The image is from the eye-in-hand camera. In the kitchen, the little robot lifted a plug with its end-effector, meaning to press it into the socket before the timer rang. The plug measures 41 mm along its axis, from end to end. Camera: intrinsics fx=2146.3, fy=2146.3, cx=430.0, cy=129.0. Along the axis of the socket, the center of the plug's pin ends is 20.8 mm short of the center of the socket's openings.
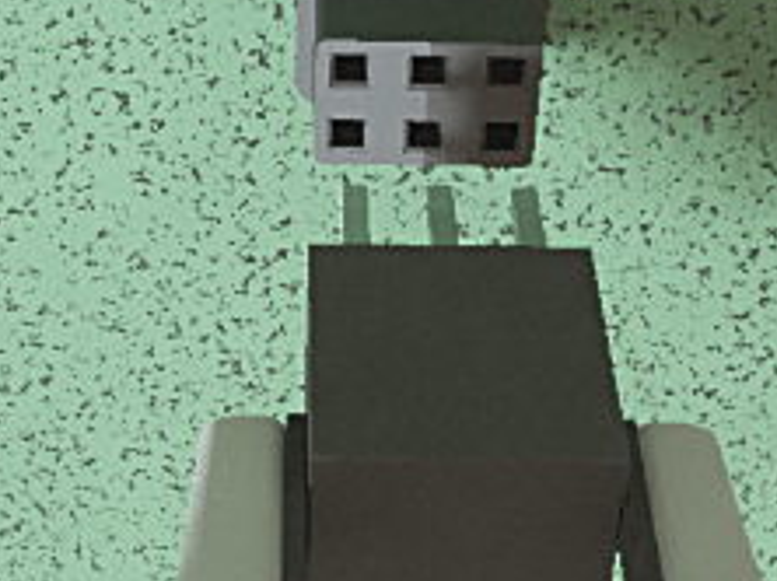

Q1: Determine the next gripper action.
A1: It's lined up and straight, so guide it straight in.
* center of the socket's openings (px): [427, 105]
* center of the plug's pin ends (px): [436, 230]
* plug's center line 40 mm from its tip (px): [463, 530]
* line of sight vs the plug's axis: 37°
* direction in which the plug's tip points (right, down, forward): [-0.05, -0.56, 0.83]
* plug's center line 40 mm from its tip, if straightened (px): [460, 530]
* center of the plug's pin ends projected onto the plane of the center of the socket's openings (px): [427, 109]
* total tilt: 0°
